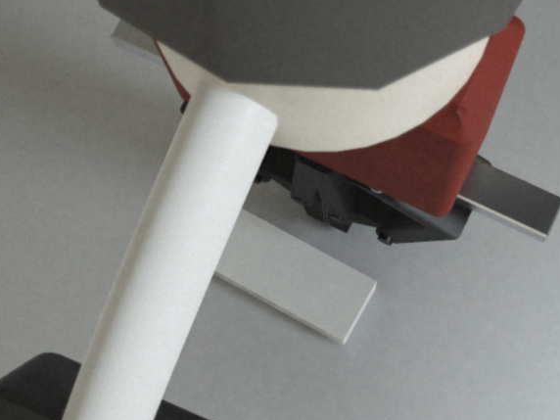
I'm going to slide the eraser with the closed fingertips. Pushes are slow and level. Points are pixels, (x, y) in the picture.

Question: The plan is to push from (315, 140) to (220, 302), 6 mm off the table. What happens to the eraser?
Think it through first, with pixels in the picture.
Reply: In the picture, it goes mostly down.
The center of mass is at (286, 273).
The push's line passes left of the center of mass.
Pushing down, left of the center of mass, turns it counterclockwise.
Answer: It slides, and turns counterclockwise by about 60° (seen from above).
